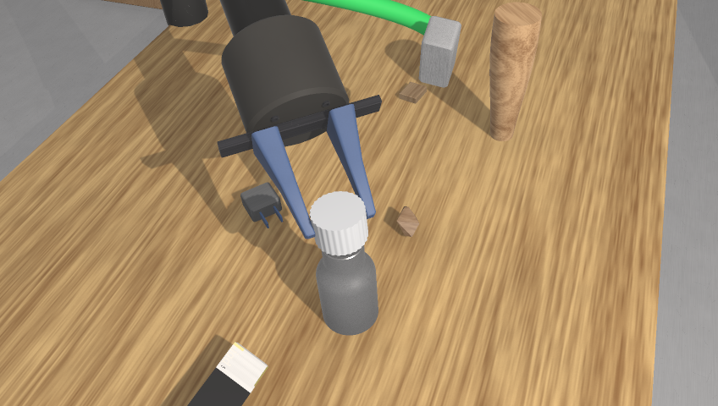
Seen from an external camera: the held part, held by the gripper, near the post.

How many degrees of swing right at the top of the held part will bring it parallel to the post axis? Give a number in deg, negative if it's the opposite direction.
2

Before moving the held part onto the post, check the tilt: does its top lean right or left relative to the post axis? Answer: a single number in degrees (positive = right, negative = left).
-2

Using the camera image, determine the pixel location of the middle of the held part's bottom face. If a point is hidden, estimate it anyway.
(341, 235)

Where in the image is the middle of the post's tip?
(342, 242)

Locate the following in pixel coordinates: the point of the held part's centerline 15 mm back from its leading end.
(338, 219)

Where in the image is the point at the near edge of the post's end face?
(344, 258)

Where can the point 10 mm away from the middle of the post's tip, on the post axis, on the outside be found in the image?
(340, 232)

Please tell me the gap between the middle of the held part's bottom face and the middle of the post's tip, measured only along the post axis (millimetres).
8

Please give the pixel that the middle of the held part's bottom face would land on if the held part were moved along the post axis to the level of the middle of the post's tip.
(342, 243)

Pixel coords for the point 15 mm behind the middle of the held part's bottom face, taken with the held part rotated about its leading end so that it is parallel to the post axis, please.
(339, 219)

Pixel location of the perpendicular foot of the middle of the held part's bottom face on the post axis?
(341, 234)
